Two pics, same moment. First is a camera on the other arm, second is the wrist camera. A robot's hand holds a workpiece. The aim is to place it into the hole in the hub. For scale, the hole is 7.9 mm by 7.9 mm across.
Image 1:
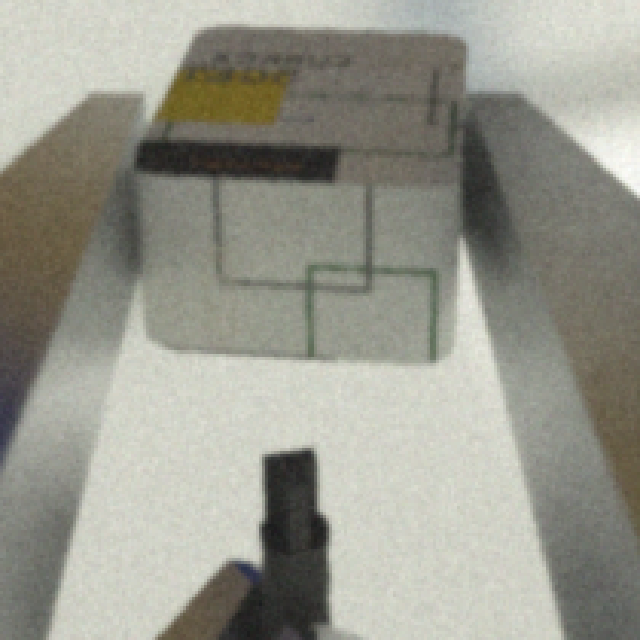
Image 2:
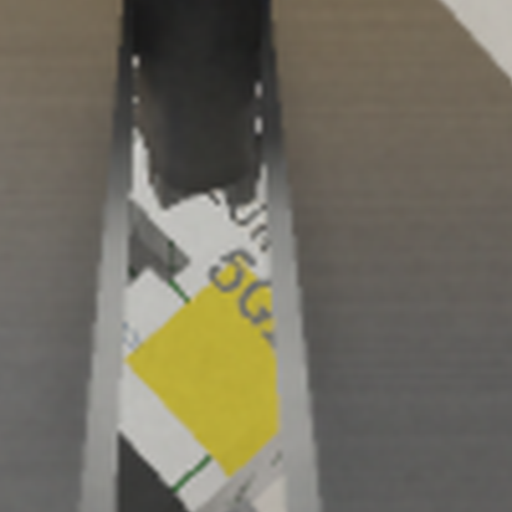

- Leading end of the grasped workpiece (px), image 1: (293, 467)
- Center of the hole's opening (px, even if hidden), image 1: (341, 273)
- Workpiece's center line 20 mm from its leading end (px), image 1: (296, 587)
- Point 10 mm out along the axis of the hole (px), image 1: (341, 345)
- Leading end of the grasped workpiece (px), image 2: (197, 179)
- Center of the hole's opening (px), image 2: (128, 259)
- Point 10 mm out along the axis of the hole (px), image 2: (125, 223)
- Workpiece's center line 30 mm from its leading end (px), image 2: (196, 22)
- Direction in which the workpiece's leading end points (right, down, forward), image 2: [0.00, 0.44, 0.90]
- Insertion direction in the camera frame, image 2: [0.00, 0.44, 0.90]
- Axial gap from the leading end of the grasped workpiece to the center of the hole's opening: 30.7 mm
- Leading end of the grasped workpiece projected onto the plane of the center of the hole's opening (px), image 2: (198, 296)
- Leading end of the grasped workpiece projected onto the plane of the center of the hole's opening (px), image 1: (287, 260)

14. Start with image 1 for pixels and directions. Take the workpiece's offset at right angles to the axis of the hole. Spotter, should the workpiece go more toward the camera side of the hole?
Yes

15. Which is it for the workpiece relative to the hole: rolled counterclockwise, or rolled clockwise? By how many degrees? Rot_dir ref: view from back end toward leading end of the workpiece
Clockwise, 19 deg

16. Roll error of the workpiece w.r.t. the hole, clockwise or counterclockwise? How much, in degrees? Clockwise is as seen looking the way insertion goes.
Clockwise, 19 deg

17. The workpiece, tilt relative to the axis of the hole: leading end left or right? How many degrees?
0 deg

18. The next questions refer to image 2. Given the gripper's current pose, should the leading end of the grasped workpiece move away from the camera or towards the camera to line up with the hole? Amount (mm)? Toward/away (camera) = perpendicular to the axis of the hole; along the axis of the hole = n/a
Away, 3.7 mm

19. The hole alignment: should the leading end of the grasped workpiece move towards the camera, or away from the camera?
Away
